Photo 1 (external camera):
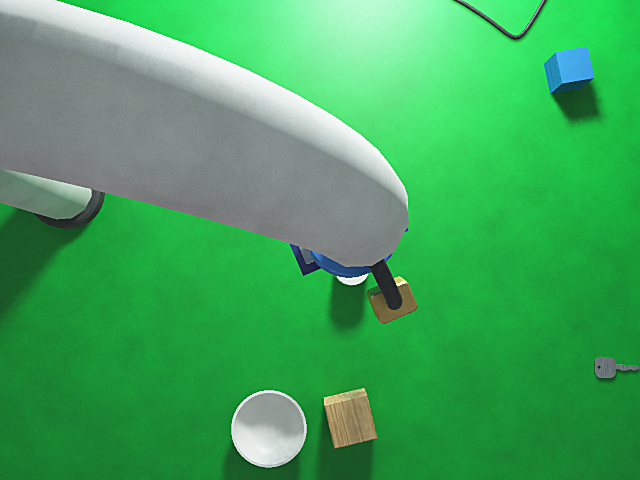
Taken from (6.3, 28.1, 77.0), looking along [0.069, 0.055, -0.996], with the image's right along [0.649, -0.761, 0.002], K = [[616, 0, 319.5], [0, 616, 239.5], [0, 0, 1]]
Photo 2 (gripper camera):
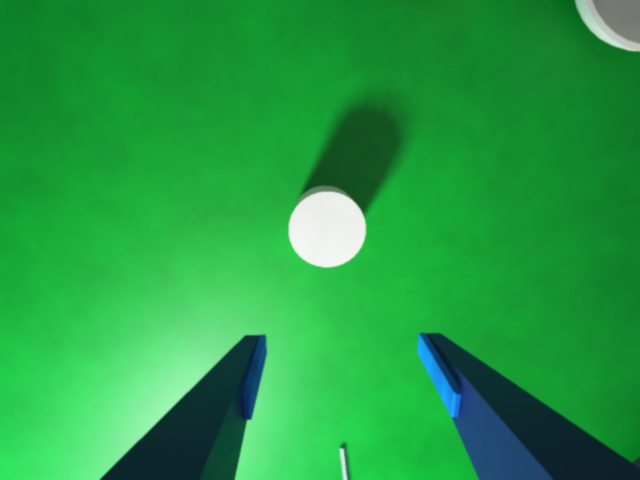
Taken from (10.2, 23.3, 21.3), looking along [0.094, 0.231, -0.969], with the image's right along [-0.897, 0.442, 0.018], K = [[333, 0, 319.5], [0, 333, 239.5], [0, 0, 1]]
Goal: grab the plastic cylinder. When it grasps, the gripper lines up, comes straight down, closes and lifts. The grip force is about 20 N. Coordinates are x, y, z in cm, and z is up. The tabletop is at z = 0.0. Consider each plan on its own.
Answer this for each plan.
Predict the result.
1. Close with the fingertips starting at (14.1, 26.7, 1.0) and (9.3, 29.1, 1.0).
It's held firmly, and lifts cleanly.
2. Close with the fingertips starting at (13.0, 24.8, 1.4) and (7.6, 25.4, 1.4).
It slips out as the fingers close.
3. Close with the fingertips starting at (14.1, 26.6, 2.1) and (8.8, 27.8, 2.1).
It's held firmly, and lifts cleanly.
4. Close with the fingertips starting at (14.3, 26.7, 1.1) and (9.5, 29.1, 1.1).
It's held firmly, and lifts cleanly.
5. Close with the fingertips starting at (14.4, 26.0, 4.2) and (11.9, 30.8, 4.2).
The fingers miss it, and close on air.
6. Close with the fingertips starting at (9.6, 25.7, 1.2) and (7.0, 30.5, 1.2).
A finger hits the plastic cylinder on the way in.
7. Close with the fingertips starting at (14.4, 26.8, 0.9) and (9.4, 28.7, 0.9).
It's held firmly, and lifts cleanly.
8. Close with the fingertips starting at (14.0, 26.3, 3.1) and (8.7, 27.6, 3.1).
It's held firmly, and lifts cleanly.
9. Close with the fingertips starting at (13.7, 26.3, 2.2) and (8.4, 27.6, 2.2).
It's held firmly, and lifts cleanly.
